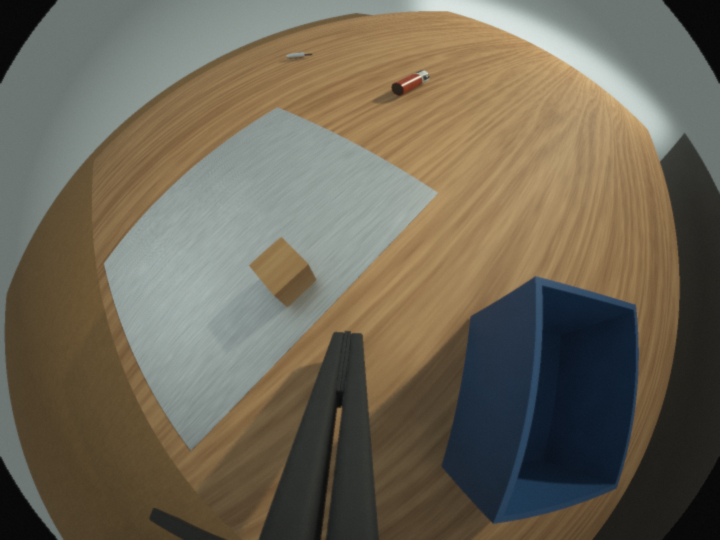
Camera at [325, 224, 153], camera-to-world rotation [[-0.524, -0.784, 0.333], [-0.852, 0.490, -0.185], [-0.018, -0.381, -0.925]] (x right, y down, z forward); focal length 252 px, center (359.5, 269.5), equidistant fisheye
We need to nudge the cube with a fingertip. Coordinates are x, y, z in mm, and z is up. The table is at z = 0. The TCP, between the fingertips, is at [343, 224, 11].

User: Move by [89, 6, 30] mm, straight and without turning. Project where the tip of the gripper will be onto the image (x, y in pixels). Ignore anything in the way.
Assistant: [261, 204]

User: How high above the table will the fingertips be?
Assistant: 41 mm

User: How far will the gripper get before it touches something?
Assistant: About 40 mm

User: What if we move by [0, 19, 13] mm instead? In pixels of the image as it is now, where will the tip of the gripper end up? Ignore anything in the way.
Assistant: [315, 355]

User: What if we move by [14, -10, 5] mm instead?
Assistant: [350, 309]
